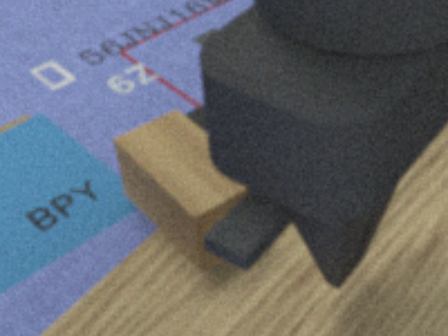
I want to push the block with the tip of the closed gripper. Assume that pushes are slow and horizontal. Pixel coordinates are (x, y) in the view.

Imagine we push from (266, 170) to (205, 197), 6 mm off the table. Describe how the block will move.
It slides along with almost no turn.
